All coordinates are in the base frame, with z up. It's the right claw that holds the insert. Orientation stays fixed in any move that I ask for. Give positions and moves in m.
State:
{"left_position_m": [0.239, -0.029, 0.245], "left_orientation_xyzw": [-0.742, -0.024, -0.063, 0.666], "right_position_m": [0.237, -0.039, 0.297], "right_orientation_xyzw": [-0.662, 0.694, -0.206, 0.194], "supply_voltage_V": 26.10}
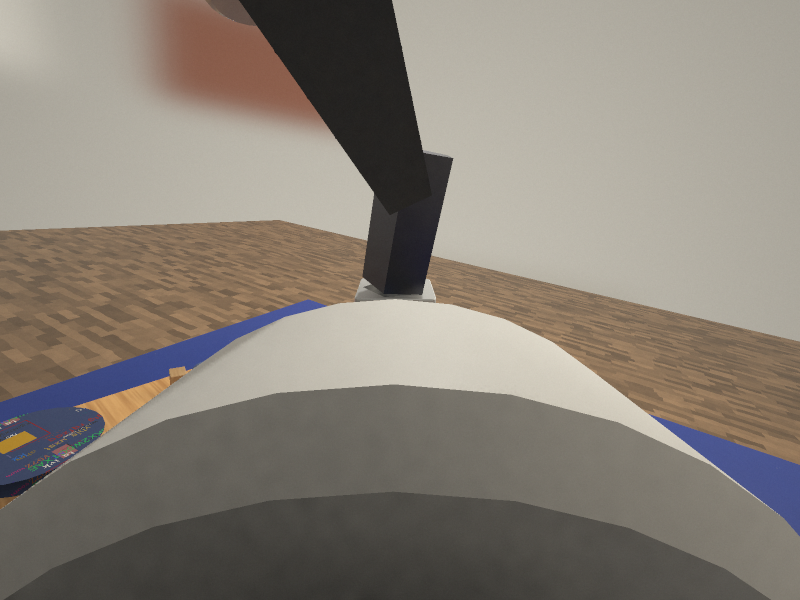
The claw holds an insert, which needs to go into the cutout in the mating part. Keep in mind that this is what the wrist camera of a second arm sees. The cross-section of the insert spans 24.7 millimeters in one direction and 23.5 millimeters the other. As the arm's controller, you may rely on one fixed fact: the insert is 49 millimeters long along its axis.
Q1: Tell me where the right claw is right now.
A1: [0.237, -0.039, 0.297]
